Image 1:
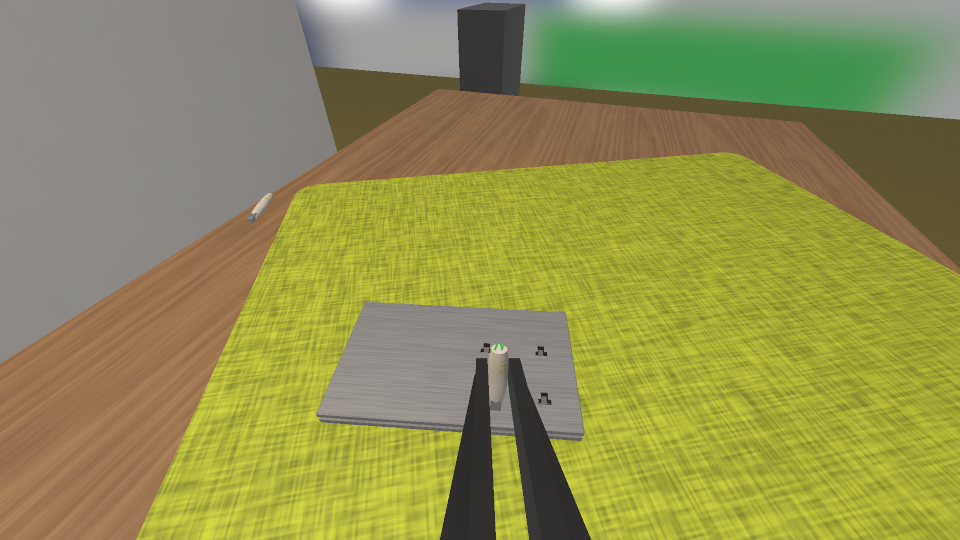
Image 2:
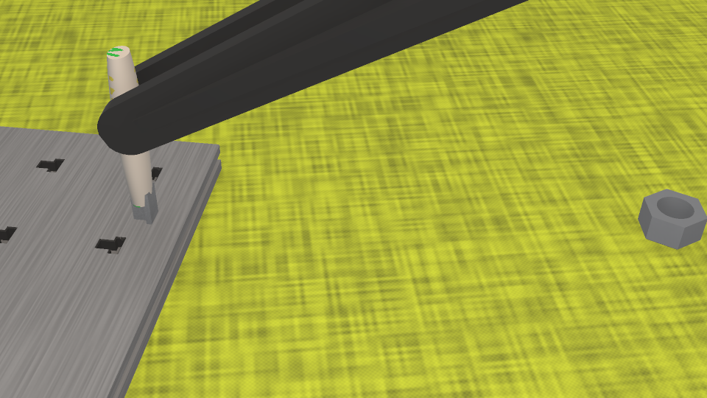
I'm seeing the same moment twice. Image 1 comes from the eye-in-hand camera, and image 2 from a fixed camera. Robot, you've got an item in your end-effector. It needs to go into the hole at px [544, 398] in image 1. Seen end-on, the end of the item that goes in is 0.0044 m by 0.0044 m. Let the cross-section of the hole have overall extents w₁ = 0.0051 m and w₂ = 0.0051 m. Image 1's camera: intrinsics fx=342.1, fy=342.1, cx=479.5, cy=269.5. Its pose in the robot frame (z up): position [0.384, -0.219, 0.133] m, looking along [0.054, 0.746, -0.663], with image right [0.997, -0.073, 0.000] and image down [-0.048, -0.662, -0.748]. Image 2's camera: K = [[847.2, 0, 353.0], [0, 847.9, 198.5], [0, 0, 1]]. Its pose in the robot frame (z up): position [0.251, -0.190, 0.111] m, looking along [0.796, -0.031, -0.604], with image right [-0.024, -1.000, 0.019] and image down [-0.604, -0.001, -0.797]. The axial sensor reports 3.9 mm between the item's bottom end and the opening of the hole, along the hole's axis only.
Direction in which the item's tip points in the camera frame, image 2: [-0.02, 0.80, 0.60]
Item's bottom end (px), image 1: [495, 405]
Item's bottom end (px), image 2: [145, 217]
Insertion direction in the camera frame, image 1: [0.00, 0.75, 0.66]

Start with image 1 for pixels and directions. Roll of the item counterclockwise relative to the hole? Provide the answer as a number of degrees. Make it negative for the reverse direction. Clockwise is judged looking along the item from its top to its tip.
0

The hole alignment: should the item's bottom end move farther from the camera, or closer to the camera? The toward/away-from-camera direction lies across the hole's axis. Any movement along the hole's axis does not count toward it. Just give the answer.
Farther
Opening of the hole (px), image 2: [148, 173]
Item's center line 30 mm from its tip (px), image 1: [498, 364]
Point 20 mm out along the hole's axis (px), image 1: [550, 373]
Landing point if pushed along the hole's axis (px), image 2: [147, 231]
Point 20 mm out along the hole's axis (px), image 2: [136, 100]

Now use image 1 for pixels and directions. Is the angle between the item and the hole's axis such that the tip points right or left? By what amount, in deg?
0°
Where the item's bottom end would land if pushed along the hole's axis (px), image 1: [495, 410]

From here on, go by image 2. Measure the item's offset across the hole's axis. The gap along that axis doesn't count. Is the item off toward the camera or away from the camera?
toward the camera
